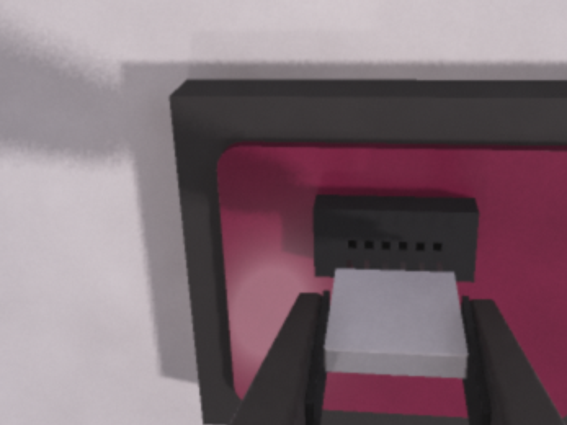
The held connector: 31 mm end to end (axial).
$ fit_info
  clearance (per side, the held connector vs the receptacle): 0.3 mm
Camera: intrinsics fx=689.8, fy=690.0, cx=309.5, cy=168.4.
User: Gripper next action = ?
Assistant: It's lined up and straight, so guide it straight in.
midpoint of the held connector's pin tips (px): (393,263)
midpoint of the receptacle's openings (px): (394,246)
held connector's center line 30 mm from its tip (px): (394,358)
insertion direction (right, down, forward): [0.11, -0.37, 0.92]
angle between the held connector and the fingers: 0°
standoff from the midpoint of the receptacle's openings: 7.1 mm
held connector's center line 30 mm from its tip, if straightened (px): (395,358)
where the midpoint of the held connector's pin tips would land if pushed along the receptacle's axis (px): (393,246)
